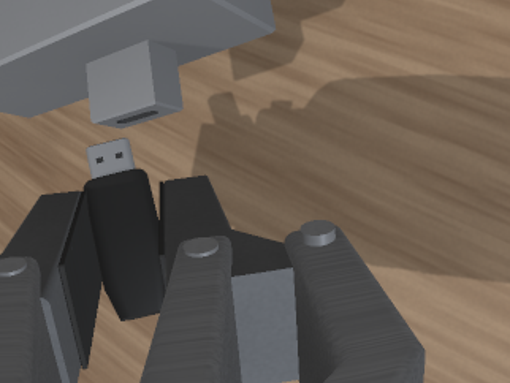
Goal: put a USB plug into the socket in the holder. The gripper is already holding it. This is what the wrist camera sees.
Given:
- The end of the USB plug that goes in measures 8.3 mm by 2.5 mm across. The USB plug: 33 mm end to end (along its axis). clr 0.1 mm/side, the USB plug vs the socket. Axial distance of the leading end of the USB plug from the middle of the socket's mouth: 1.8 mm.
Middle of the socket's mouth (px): (137, 117)
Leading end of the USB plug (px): (107, 144)
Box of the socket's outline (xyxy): [116, 111, 158, 123]
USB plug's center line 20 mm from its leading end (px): (129, 246)
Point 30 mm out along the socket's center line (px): (157, 292)
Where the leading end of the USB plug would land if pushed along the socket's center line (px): (106, 134)
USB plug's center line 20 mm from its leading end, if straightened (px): (118, 250)
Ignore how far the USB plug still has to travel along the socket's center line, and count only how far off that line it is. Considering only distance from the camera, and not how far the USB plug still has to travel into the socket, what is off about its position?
It is too far from the camera
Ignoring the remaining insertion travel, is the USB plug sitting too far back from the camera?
Yes.
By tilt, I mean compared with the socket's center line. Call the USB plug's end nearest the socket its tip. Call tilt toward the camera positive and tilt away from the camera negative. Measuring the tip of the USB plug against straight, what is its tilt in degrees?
-10°
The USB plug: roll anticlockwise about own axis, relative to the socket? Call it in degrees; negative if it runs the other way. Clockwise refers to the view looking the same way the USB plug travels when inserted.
-32
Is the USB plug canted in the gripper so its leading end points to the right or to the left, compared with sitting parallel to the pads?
Left
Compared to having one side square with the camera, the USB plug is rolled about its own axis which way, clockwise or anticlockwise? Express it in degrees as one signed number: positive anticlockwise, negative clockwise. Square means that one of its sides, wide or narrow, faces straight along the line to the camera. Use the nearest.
5
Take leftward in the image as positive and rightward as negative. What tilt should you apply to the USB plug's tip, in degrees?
-6°
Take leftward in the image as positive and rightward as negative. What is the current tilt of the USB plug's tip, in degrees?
6°
